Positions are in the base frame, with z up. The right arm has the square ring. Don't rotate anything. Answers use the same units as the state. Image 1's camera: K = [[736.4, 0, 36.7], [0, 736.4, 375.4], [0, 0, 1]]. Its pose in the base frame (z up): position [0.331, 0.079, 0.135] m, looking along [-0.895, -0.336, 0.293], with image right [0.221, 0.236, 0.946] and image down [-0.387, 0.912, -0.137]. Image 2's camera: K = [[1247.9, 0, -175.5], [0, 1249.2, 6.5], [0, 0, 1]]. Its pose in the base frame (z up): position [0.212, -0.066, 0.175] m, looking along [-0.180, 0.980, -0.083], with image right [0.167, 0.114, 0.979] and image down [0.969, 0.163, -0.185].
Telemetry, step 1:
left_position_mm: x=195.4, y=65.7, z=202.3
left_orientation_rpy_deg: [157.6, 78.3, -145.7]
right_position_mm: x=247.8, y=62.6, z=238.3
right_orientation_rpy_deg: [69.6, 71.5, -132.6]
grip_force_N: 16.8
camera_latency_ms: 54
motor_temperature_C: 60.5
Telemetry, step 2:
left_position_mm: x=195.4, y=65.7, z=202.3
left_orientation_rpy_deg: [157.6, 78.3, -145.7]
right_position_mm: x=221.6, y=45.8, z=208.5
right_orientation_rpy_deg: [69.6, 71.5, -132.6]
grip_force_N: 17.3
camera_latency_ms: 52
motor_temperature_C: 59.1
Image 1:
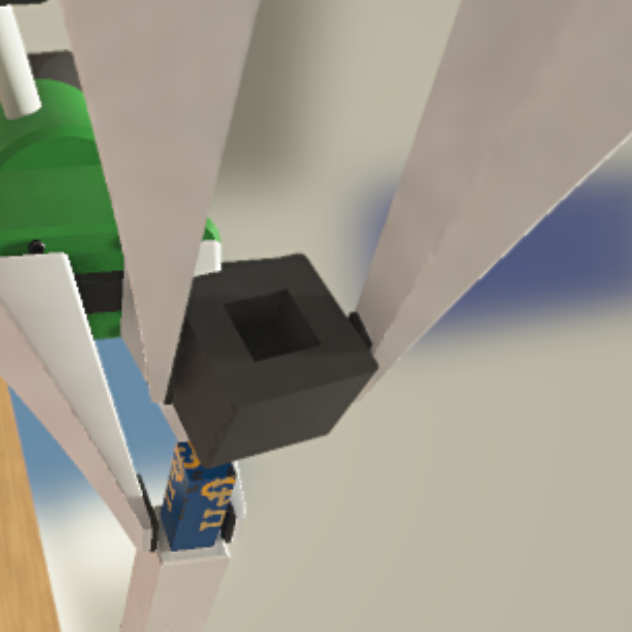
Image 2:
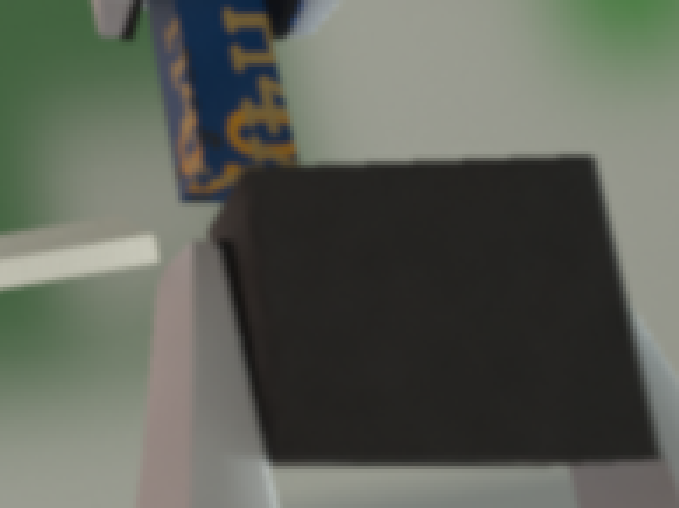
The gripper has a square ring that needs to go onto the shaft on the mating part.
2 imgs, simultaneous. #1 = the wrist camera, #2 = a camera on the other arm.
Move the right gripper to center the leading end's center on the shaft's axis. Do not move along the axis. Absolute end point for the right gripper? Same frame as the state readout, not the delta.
x=223.9, y=54.0, z=199.0

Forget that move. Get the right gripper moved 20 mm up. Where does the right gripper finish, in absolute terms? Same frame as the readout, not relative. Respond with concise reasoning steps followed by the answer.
Now at x=221.6, y=45.8, z=208.5
Move by x=0.0, y=0.0, z=20.0
x: 221.6 + 0.0 = 221.6
y: 45.8 + 0.0 = 45.8
z: 208.5 + 20.0 = 228.5
=> x=221.6, y=45.8, z=228.5

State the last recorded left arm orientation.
[157.6, 78.3, -145.7]
